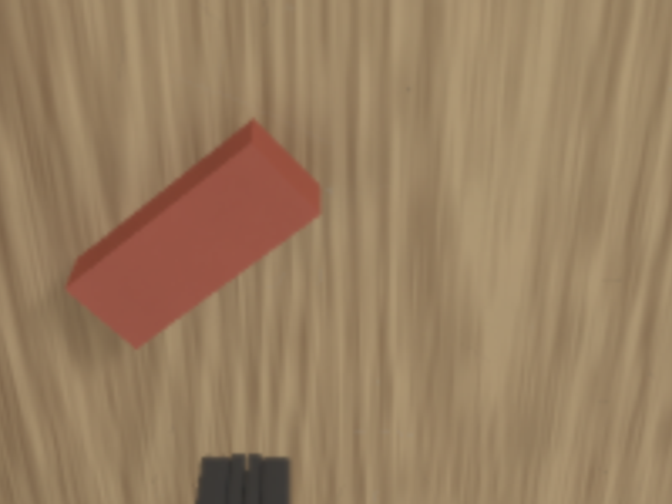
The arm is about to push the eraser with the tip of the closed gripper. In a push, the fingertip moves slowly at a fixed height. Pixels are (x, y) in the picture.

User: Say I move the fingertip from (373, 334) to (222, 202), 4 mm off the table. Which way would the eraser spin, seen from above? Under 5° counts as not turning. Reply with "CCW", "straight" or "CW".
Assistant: CCW
